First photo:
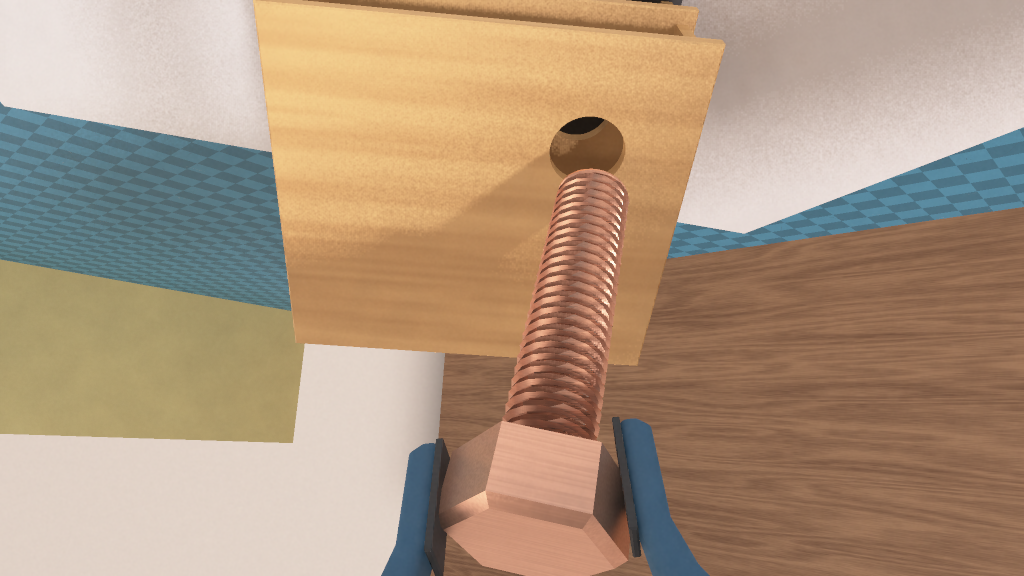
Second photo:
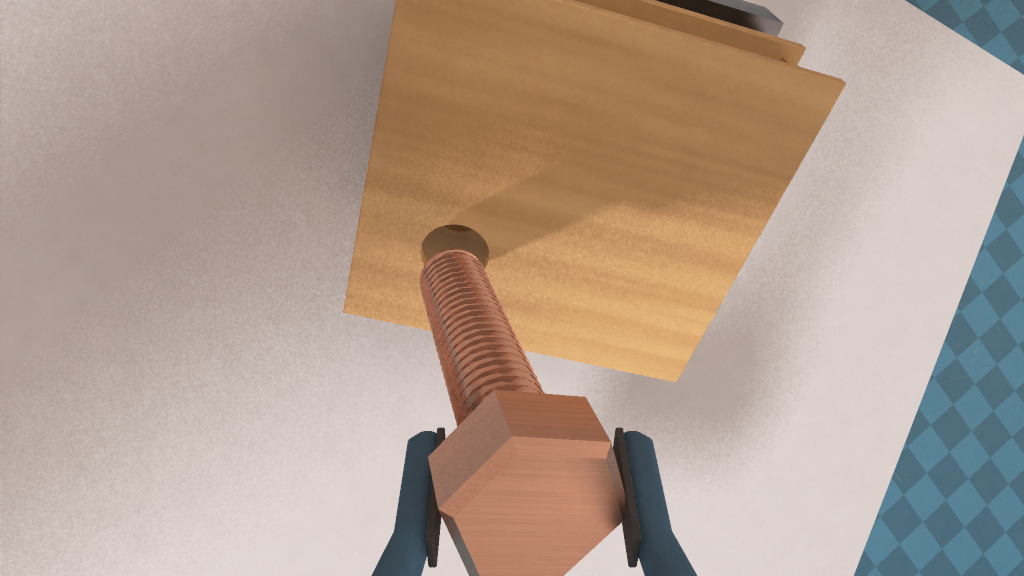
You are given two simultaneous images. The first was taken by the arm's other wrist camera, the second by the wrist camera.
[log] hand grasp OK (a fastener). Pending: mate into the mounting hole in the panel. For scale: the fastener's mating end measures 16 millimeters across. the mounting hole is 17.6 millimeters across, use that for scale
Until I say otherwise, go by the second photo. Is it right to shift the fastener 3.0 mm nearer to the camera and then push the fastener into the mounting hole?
No. That move goes the wrong way. Swing the fastener's back end 12 degrees to the left and 11 degrees further from the camera, pivoting on its tip. Move the fastener 3.0 mm further from the camera. Then push it straight in.
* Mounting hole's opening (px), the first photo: (587, 152)
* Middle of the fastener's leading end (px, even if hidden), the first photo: (592, 195)
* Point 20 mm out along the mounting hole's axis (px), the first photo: (596, 194)
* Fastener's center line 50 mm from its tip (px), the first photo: (558, 385)
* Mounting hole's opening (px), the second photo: (455, 254)
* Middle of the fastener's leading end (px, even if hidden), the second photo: (452, 278)
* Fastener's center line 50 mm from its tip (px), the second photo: (497, 400)
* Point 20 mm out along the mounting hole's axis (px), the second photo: (449, 300)
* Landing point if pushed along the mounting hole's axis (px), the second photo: (456, 244)
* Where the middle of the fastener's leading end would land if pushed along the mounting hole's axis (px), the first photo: (586, 164)
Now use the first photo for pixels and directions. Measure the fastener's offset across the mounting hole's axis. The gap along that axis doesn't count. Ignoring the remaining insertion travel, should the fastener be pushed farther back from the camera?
No.
